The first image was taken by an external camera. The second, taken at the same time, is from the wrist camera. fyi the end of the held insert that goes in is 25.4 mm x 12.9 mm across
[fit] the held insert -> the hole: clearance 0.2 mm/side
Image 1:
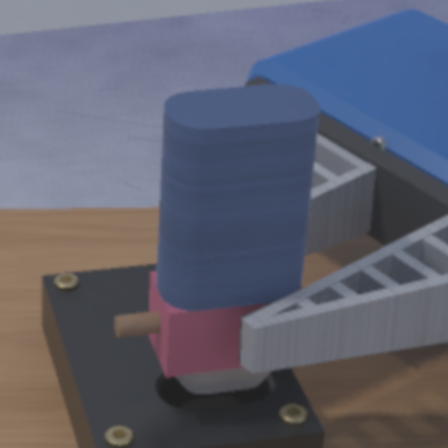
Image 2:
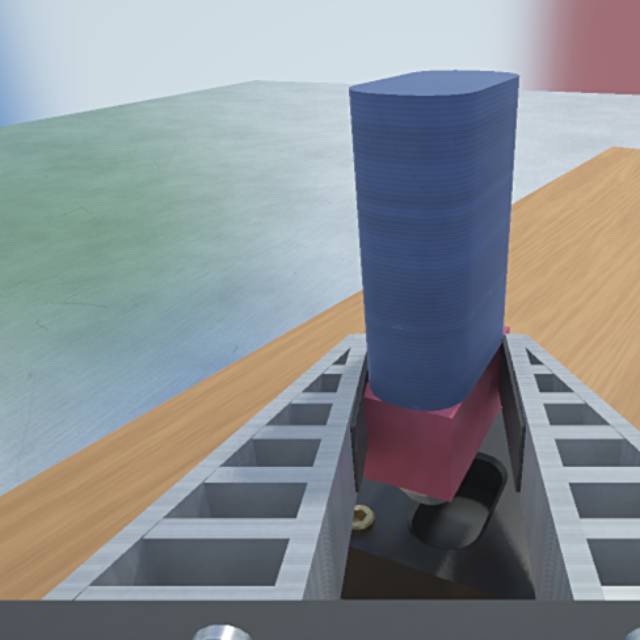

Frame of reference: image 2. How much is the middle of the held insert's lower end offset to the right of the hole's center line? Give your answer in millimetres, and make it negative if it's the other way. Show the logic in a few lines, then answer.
Tip at (440, 471), hole at (459, 495)
Gap along the axis ≈ 5.0 mm
Pushed straight in, it lands at (440, 490)
Its miss has a component of 19.3 px left
Scale that way ≈ 5.05 px/mm
Offset = 19.3 / 5.05 = 3.8 mm
Answer: -3.8
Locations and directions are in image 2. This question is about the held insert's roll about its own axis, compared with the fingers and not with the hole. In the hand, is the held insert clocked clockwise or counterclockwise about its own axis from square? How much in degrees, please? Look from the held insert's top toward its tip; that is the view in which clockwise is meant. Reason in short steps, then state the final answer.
Across its tip, its midline runs from (418, 465) to (462, 477)
Square in the fingers, that would run from (416, 471) to (464, 471)
So it's rolled about 22° clockwise
Answer: Clockwise, 22°
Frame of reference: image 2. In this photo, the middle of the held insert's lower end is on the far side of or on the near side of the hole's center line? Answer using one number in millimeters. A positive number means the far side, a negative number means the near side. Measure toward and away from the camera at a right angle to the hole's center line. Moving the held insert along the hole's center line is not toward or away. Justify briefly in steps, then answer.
Image 2: tip at (440, 471), hole at (459, 495)
Image 1: tip at (221, 378), hole at (214, 384)
Let g be the gap along the axis, d the offset away from image 2's camera, and s the offset to the right in image 2
s ≈ -3.8 mm
In image 2 it looks 4.4 mm out along the axis: 0.72 g + 0.69 d + 0.02 s = 4.4
In image 1 it looks 1.6 mm out along the axis: 0.79 g - 0.39 d + 0.48 s = 1.6
Solving: g = 5.0 mm, d = 1.3 mm
Answer: +1.3
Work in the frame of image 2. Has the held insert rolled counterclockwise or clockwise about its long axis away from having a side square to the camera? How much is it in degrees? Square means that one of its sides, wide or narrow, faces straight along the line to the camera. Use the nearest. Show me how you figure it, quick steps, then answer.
Across its tip, its midline runs from (418, 465) to (462, 477)
Square to the camera, that would run from (416, 471) to (464, 471)
So it's rolled about 22° clockwise
Answer: Clockwise, 22°
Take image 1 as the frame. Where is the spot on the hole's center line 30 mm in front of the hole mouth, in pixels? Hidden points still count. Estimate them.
(222, 276)
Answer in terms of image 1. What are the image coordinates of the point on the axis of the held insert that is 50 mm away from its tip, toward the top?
(235, 188)
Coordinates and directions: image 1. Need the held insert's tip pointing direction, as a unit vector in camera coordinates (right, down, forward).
[-0.02, 0.87, 0.49]
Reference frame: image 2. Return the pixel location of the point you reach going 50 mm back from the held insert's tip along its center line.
(440, 221)
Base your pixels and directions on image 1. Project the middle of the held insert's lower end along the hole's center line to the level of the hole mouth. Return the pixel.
(220, 395)
